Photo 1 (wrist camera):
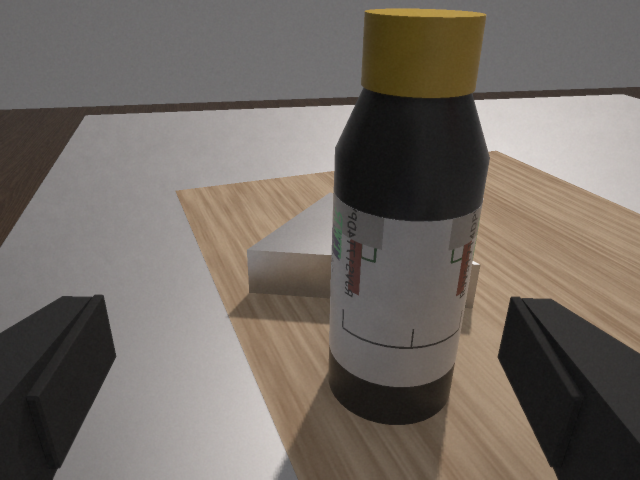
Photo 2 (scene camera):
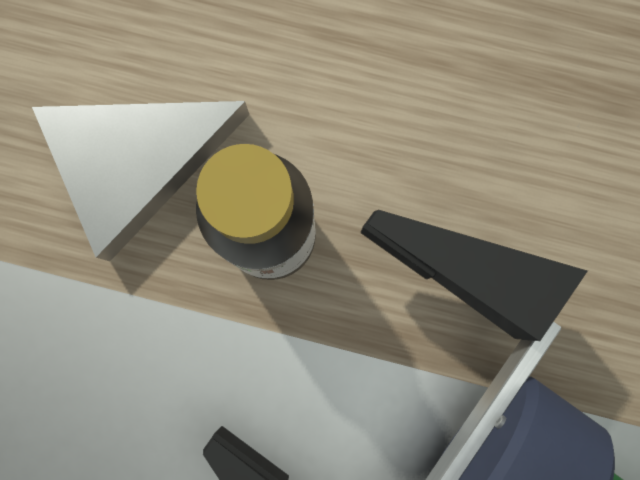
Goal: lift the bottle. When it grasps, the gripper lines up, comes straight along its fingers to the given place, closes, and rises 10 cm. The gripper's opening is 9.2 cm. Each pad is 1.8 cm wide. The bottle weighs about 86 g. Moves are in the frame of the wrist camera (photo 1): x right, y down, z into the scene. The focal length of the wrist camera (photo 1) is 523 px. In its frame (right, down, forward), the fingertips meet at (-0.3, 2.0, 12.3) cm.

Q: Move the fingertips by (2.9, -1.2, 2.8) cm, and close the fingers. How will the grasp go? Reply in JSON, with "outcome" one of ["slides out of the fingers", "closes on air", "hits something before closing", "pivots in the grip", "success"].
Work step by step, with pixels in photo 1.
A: Open fingertips: (252, 266) and (570, 268)
Their height above the table: 4.4 cm
Way in: clear.
The fingers overlap it by 1.7 cm from their tips.
Width at the pads: 3.8 cm
Once gripped, the pads press on it about 10° from head-on.
Weight: about 86 g
Center of mass: (401, 245)
The pads can hold that.
Answer: {"outcome": "success"}
